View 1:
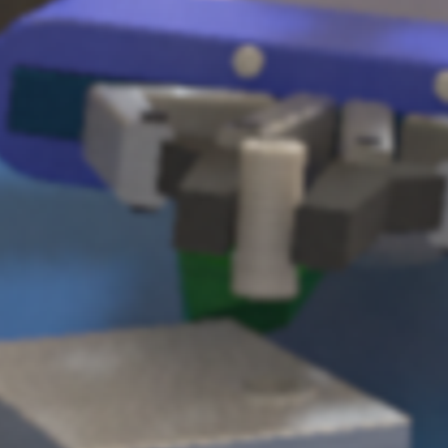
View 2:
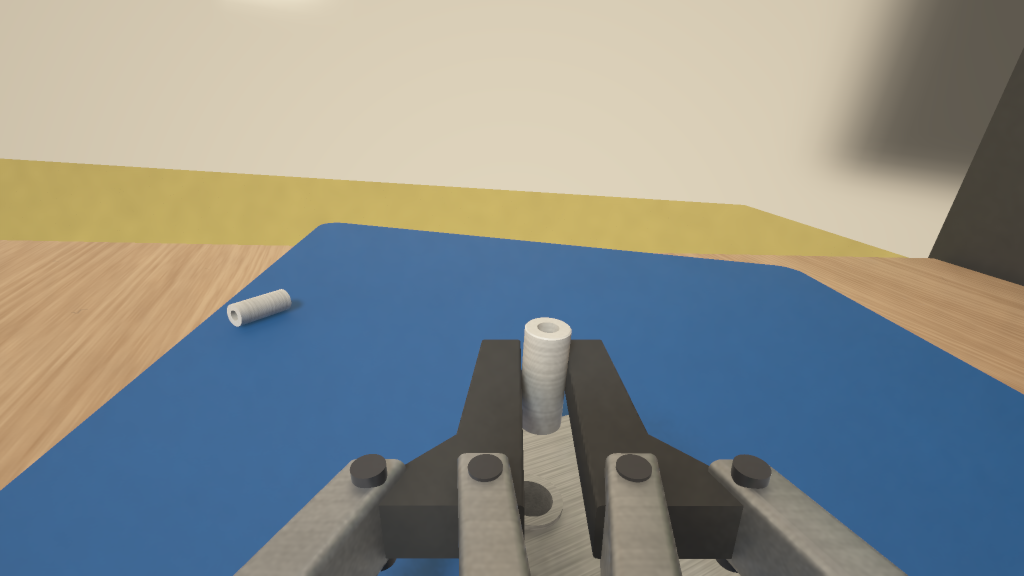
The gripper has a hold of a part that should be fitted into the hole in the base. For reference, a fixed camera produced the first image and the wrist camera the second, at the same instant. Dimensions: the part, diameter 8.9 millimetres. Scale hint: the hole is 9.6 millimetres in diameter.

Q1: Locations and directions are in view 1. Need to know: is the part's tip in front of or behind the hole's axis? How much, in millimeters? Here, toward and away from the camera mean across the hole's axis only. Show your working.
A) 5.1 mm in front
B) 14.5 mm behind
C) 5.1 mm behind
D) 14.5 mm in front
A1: View 1: lower end at (263, 291), hole at (270, 385)
View 2: lower end at (539, 420), hole at (530, 498)
Let g be the gap along the axis, d the offset away from view 1's camera, and s the offset to the right in view 1
s ≈ -0.9 mm
In view 1 it looks 14.0 mm out along the axis: 0.97 g + 0.24 d = 14.0
In view 2 it looks 14.9 mm out along the axis: 0.72 g - 0.66 d - 0.22 s = 14.9
Solving: g = 15.7 mm, d = -5.1 mm
Final answer: A

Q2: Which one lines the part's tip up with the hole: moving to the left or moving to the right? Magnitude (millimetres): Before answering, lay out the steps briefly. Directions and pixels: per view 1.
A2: Lower end at (263, 291), hole at (270, 385)
Gap along the axis ≈ 15.7 mm
Pushed straight in, it lands at (265, 393)
Its miss has a component of 5.9 px to the left
Scale that way ≈ 6.77 px/mm
Offset = 5.9 / 6.77 = 0.9 mm
Final answer: right, 0.9 mm

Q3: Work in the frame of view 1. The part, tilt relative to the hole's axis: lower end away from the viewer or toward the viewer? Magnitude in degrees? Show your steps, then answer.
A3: If it were straight, the part would be seen about 78° from end-on
It's seen about 79° from end-on
Its back end leans 79 - 78 = 1° away from the viewer, so its lower end points toward the viewer
Final answer: toward, 1°

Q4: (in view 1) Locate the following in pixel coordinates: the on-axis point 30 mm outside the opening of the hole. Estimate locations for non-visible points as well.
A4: (268, 189)

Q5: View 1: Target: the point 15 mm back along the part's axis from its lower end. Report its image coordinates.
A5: (270, 191)

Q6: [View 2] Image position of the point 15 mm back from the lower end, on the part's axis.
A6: (545, 358)

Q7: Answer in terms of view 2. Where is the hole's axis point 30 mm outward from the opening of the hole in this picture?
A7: (551, 374)

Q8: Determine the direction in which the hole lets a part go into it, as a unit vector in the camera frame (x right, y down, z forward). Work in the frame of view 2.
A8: [-0.12, 0.92, 0.36]

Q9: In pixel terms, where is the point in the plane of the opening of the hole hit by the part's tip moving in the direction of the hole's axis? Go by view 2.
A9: (529, 479)
